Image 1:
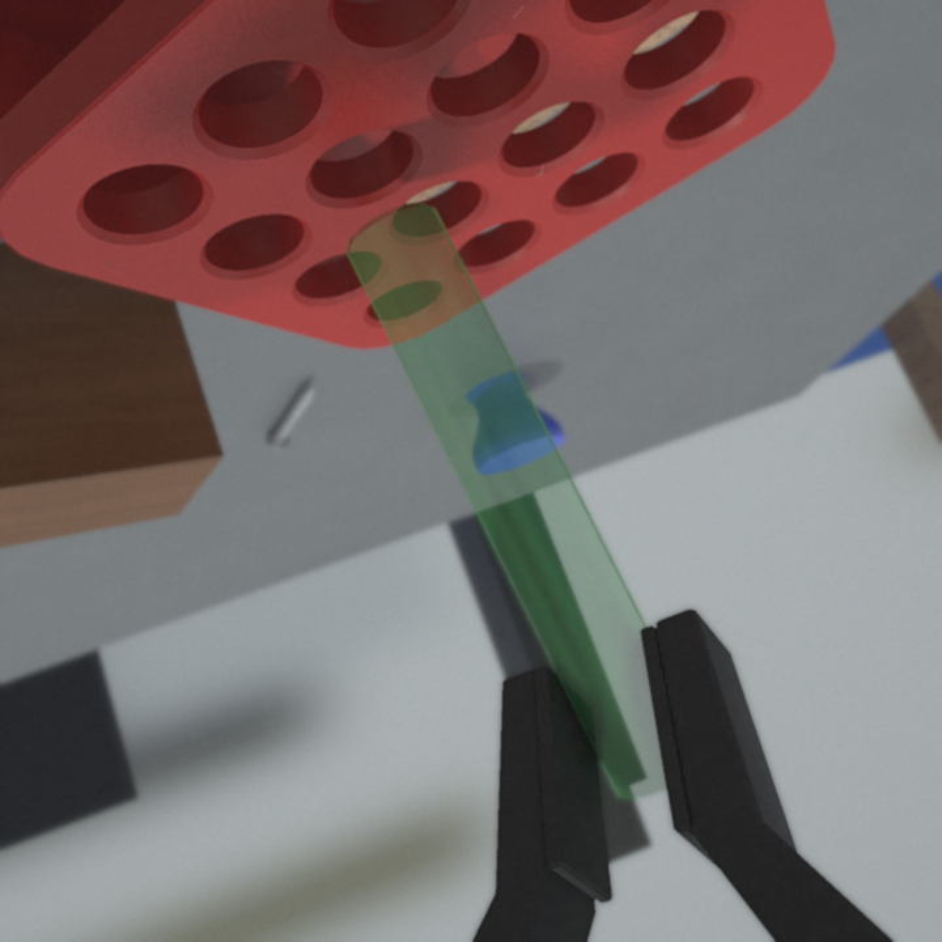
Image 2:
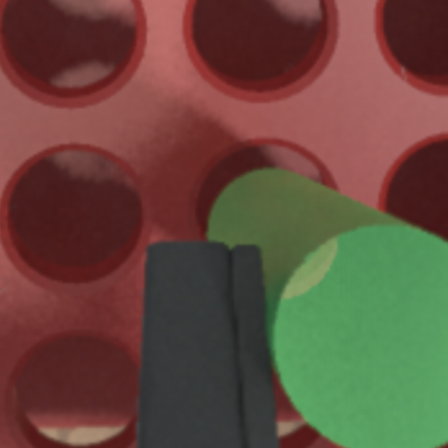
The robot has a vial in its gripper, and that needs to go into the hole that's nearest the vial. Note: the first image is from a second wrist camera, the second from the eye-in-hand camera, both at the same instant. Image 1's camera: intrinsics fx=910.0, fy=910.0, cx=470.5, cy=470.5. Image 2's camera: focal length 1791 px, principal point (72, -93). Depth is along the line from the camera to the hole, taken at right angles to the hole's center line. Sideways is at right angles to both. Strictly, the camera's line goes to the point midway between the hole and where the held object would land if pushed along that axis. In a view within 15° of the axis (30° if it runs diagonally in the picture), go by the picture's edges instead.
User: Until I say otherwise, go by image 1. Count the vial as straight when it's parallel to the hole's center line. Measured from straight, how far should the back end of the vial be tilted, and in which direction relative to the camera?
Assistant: 9°, toward the camera
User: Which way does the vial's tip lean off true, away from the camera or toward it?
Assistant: Toward
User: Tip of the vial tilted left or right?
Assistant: Left
